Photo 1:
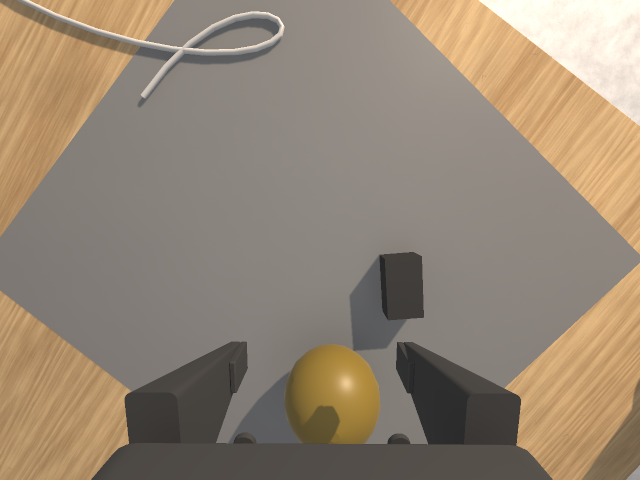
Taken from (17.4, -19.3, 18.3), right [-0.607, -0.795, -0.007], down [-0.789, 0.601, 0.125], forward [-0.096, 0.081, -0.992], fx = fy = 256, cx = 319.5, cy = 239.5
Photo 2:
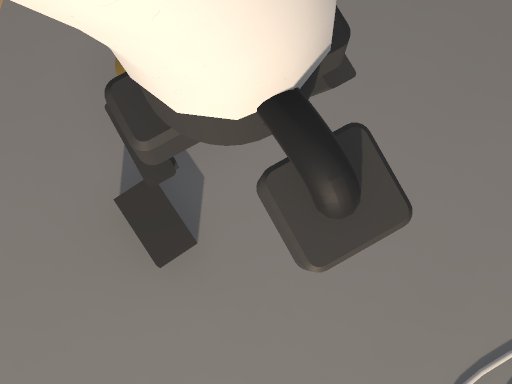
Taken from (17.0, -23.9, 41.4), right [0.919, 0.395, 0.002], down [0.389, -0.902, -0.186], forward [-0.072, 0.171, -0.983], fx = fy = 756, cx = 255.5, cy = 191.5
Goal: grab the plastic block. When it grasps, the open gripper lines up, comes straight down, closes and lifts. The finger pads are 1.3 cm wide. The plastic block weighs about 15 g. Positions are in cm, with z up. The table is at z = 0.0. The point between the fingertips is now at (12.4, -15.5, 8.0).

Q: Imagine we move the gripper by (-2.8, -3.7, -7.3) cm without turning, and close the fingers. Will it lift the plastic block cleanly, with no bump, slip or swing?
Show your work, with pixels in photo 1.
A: Open fingertips: (342, 296) and (431, 296)
Their height above the table: 0.6 cm
Way in: clear.
The fingers overlap it by 1.0 cm from their tips.
Width at the pads: 2.5 cm
Once gripped, the pads press on it about 5° from head-on.
Weight: about 15 g
Center of mass: (400, 285), 0.9 cm horizontally from the middle of where it's gripped
The pads can hold that.
Answer: Yes.

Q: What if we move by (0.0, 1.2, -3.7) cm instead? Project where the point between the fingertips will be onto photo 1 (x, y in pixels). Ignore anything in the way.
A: (305, 329)

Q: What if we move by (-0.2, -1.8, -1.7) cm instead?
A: (354, 318)

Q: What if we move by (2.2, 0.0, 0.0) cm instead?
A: (290, 317)

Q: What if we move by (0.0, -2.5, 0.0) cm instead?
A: (368, 321)

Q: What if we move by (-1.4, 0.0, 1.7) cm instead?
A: (345, 410)

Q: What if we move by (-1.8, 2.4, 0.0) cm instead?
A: (302, 416)

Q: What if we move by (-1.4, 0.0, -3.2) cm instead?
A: (337, 341)

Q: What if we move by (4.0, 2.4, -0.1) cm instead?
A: (220, 314)
